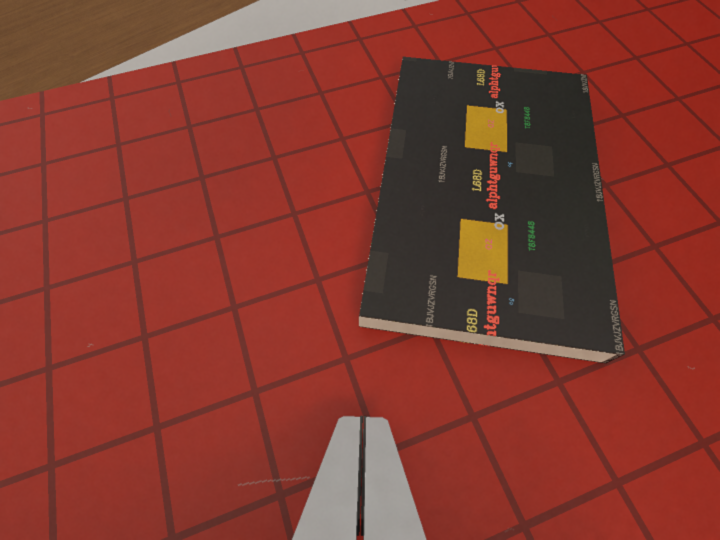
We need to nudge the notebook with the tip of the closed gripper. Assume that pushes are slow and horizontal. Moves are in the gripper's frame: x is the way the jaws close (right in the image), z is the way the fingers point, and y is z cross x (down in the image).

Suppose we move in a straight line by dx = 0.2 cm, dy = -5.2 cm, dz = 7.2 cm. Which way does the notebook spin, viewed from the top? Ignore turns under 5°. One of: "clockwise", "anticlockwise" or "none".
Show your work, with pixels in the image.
The push goes from (363, 423) to (373, 189).
In the image, it goes mostly up.
The center of mass is at (487, 184).
The push's line passes left of the center of mass.
Pushing up, left of the center of mass, turns it clockwise.
Answer: clockwise
